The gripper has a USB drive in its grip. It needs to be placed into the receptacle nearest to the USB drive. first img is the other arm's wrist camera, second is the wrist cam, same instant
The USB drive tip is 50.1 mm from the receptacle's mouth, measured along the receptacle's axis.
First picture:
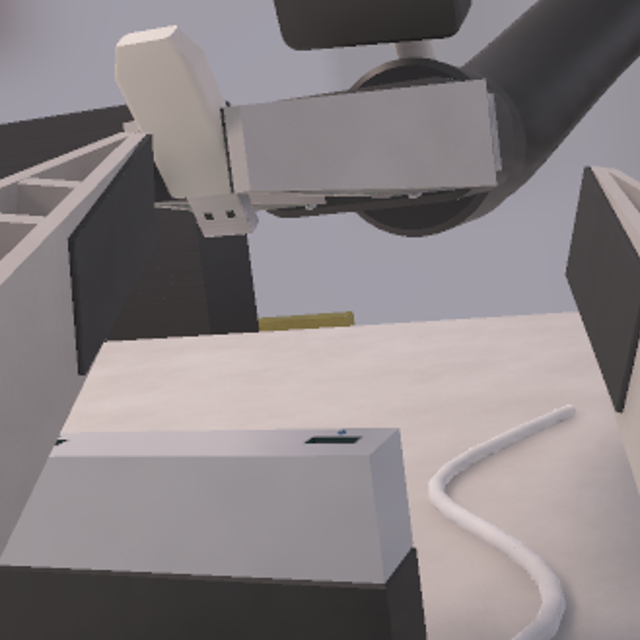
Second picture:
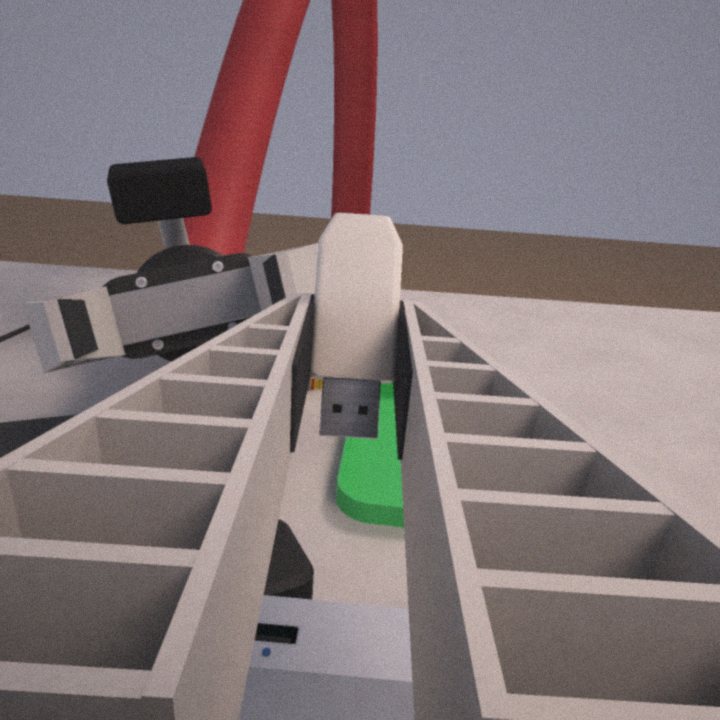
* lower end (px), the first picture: (232, 229)
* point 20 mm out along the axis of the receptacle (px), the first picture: (322, 353)
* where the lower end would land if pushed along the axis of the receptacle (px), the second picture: (335, 612)
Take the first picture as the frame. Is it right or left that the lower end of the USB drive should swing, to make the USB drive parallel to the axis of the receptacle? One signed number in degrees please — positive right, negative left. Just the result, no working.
-13
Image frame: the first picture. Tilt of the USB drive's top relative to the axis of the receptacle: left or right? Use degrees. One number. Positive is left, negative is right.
13
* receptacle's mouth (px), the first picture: (333, 440)
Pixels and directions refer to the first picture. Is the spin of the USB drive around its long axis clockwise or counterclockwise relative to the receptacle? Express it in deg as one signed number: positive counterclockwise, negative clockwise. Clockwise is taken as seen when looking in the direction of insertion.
2
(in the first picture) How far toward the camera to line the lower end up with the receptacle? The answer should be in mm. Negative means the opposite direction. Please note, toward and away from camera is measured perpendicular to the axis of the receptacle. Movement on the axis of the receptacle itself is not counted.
-0.2
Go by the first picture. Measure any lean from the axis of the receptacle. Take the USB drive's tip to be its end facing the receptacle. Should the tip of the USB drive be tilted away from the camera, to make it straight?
No
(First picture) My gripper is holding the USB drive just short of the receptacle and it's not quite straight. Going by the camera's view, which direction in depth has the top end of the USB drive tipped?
Toward the camera
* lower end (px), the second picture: (348, 437)
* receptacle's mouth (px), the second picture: (270, 633)
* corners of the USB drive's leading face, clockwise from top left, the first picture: (211, 225), (260, 221), (253, 233), (204, 238)
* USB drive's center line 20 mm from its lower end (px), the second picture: (354, 342)
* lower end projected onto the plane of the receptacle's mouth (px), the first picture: (261, 451)
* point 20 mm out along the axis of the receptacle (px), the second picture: (271, 567)
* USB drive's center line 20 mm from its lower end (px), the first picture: (198, 153)
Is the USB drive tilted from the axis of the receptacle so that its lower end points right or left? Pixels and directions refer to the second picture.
left
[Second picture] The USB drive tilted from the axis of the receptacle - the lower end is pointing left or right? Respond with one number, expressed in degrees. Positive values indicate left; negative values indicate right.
2
